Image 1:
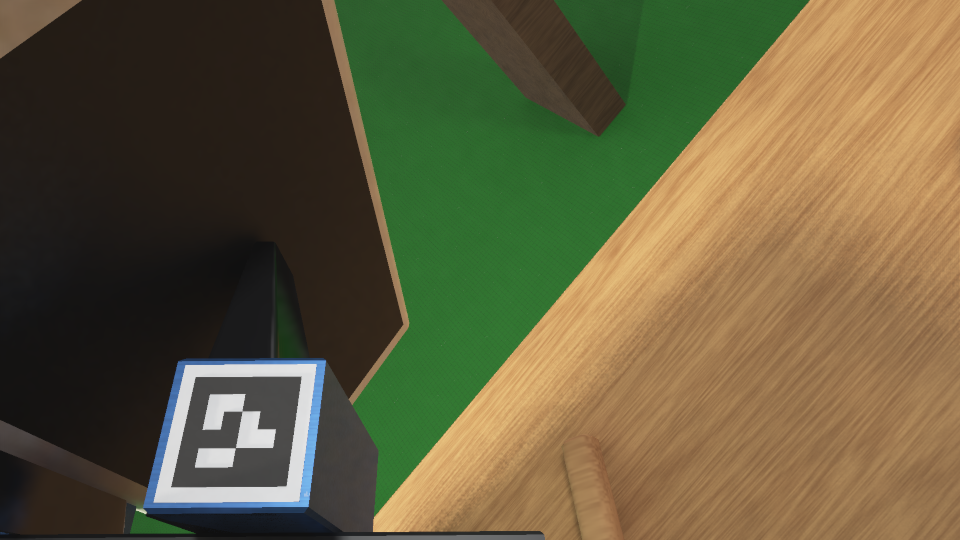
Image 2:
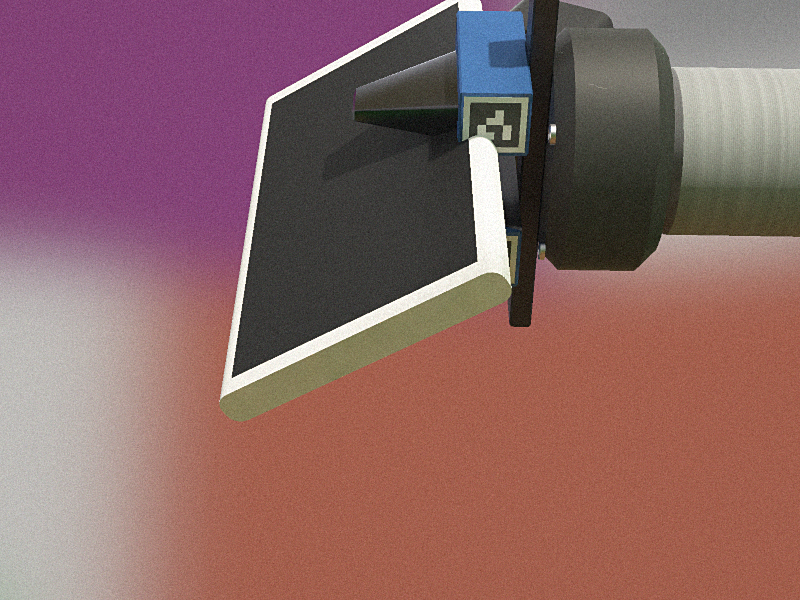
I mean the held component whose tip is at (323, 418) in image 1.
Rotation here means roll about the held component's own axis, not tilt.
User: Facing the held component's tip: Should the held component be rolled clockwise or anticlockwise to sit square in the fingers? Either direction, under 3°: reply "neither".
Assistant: Clockwise
